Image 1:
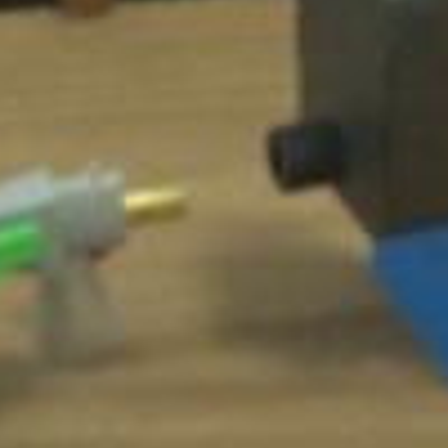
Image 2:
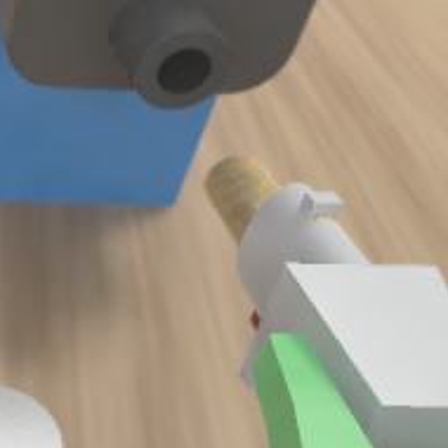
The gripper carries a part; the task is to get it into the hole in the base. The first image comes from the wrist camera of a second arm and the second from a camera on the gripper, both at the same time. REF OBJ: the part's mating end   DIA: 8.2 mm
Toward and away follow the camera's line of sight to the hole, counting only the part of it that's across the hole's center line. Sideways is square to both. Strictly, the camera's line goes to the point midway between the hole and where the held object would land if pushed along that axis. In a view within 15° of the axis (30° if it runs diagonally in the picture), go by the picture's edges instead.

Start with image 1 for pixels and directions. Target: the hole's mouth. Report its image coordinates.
(276, 161)

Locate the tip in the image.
(181, 199)

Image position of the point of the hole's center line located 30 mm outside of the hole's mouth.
(142, 188)

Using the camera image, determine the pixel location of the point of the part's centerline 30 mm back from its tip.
(43, 223)

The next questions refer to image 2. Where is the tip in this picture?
(233, 178)

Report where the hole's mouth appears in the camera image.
(184, 71)

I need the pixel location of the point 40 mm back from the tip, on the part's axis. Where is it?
(398, 421)

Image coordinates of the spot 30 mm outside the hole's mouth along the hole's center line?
(274, 190)

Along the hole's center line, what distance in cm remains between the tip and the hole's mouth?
2.17 cm

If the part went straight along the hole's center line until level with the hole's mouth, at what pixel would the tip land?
(174, 95)

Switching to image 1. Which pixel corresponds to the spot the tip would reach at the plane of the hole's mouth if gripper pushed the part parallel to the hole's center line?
(276, 179)

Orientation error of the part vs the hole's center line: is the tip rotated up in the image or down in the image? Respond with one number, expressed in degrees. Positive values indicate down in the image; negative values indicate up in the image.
2

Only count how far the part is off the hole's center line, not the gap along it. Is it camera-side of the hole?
No.
